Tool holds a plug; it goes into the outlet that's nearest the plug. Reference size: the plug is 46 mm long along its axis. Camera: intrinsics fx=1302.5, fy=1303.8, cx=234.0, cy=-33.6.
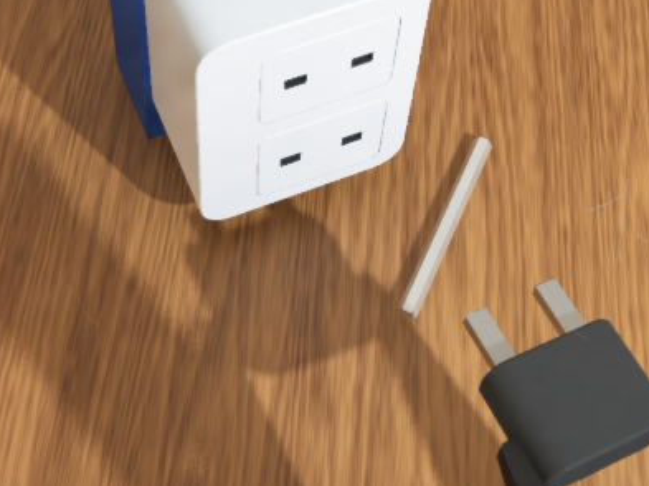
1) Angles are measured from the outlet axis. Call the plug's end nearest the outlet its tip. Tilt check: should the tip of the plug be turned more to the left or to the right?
right
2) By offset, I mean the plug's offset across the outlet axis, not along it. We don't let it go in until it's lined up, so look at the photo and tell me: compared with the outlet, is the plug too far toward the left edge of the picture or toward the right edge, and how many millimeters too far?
Toward the right edge, 13.2 mm
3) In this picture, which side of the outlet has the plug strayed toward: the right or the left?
It has strayed toward the right.
